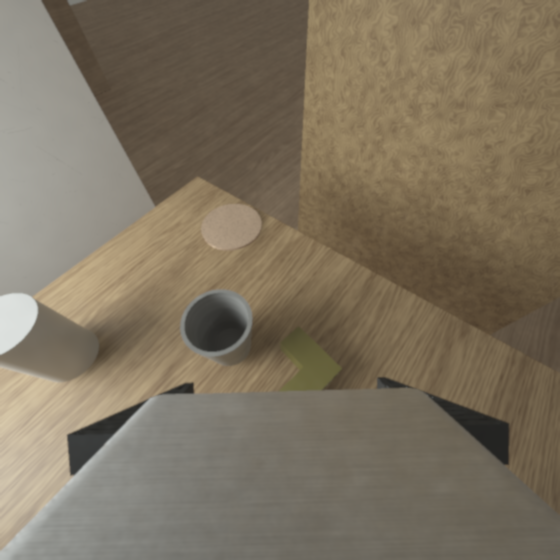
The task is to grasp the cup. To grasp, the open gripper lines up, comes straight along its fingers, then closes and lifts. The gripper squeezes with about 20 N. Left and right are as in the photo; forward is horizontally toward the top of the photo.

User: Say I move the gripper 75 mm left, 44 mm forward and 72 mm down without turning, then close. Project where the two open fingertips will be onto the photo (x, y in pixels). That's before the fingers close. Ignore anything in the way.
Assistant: [142, 351] and [258, 348]

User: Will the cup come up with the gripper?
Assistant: No
